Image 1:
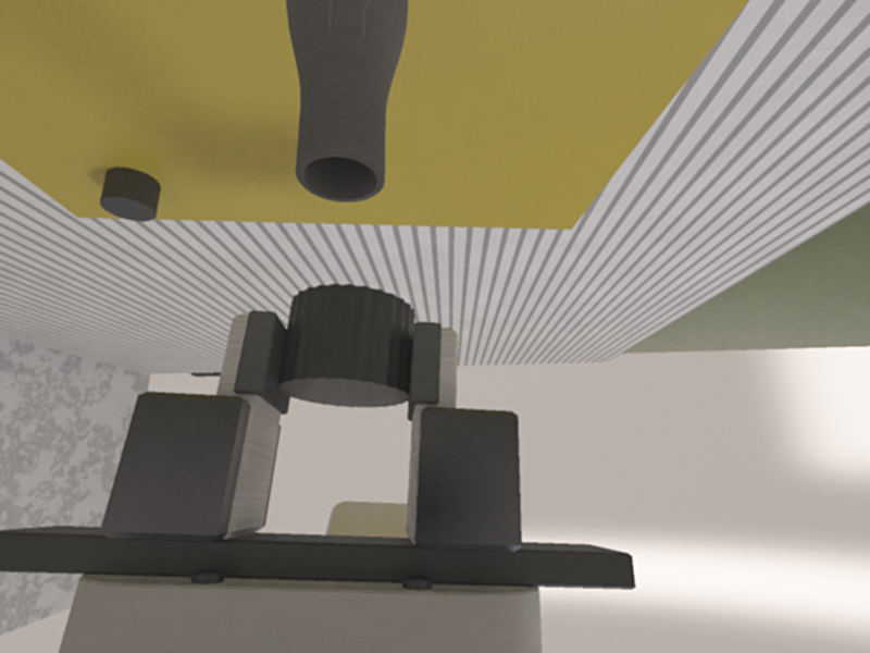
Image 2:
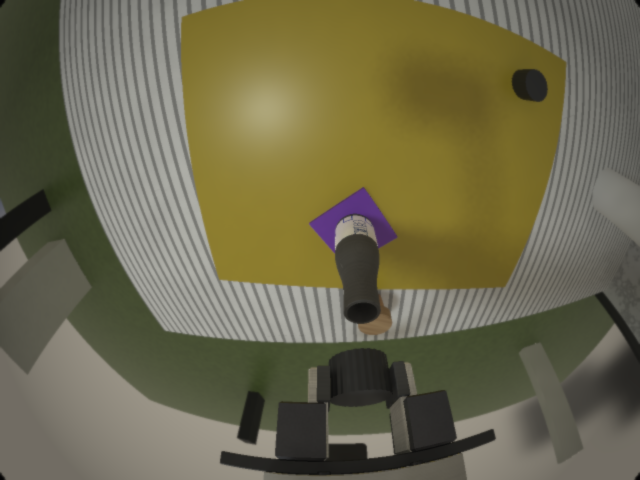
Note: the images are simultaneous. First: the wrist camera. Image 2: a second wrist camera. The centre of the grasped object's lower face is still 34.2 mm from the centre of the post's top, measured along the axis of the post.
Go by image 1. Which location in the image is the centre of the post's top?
(340, 179)

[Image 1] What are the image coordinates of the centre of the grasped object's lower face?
(354, 311)

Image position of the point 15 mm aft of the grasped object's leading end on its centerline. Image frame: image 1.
(347, 372)

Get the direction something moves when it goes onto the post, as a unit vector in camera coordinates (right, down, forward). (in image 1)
[-0.02, -0.96, 0.28]

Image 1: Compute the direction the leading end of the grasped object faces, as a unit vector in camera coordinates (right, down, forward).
[0.04, -0.93, 0.36]

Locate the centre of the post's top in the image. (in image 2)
(362, 312)

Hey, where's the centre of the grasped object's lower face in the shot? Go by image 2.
(357, 361)

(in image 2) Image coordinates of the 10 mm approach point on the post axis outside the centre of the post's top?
(363, 326)

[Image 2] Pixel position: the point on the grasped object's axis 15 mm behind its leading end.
(360, 389)

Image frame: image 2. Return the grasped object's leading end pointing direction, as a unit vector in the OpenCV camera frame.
[0.00, -0.60, 0.80]

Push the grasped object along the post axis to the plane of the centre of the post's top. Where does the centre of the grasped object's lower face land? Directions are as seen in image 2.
(355, 310)

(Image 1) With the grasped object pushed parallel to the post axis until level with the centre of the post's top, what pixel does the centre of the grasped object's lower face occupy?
(358, 184)

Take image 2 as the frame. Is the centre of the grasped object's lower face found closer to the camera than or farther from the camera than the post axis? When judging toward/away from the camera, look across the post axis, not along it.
closer

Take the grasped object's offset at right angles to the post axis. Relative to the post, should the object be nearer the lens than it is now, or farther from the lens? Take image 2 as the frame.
Farther

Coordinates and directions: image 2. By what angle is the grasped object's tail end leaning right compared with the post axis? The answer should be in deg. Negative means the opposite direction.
3.0

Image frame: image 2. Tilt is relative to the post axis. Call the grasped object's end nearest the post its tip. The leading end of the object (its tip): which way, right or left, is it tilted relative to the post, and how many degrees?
Left, 3.0°

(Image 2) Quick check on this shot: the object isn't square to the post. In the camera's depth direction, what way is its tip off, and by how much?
Toward the camera, 5.2°

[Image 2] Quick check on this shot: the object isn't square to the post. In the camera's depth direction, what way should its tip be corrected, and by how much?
Away from the camera, 5.2°

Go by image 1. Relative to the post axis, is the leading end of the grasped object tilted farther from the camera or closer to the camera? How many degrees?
4.3° farther
